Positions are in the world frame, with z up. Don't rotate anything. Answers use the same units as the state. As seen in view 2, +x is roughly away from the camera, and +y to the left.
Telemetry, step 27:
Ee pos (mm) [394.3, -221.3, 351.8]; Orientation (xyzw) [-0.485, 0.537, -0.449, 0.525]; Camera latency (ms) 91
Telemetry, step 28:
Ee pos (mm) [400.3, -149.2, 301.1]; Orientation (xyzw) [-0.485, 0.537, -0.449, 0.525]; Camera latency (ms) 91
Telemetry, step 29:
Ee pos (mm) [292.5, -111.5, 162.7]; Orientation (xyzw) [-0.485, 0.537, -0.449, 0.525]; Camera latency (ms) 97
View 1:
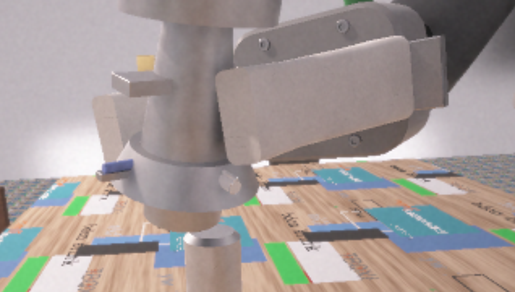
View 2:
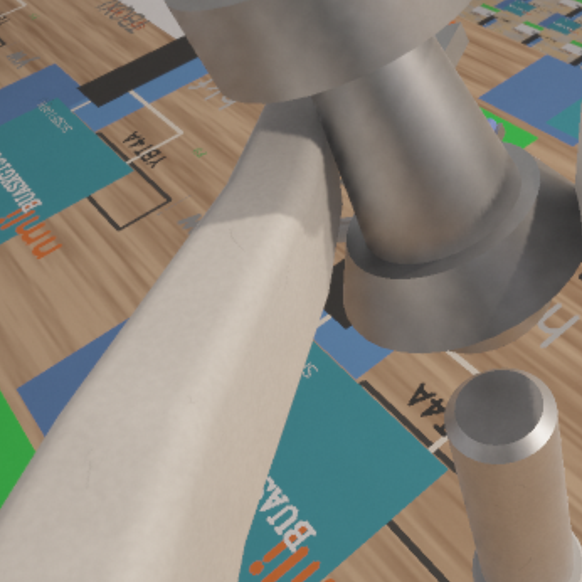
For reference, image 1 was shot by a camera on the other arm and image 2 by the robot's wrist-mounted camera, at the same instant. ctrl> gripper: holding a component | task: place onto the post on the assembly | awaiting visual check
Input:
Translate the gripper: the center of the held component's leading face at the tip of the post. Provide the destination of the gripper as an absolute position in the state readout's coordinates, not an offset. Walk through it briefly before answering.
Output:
Now at [292.5, -111.5, 162.7]
Move by [-13.9, -0.2, -9.6]
x: 292.5 - 13.9 = 278.6
y: -111.5 - 0.2 = -111.7
z: 162.7 - 9.6 = 153.1
Answer: [278.6, -111.7, 153.1]

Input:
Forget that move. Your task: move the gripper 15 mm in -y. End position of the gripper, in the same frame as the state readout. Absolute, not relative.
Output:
[292.5, -126.5, 162.7]
